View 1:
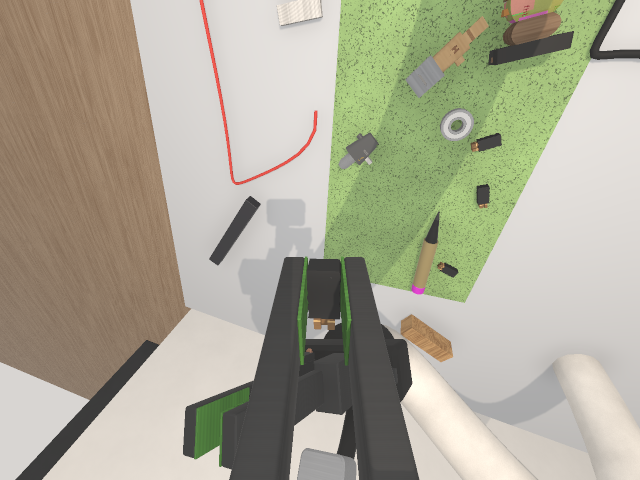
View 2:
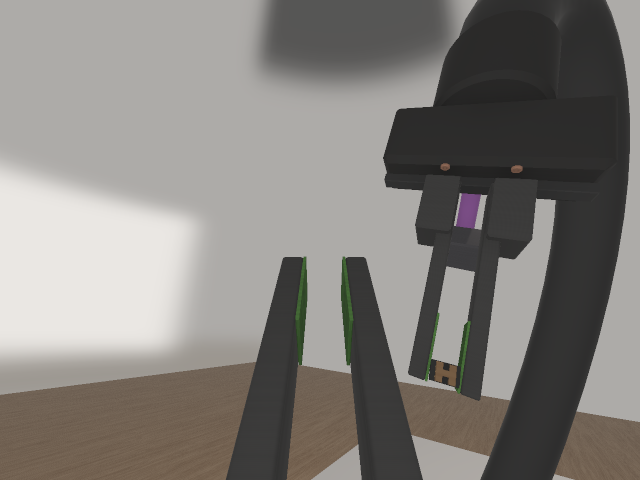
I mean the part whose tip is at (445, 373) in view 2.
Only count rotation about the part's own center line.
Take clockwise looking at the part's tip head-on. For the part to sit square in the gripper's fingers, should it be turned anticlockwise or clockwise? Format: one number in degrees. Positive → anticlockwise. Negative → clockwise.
-4.0
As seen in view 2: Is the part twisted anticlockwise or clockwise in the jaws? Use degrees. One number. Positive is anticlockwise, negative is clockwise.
+4.0
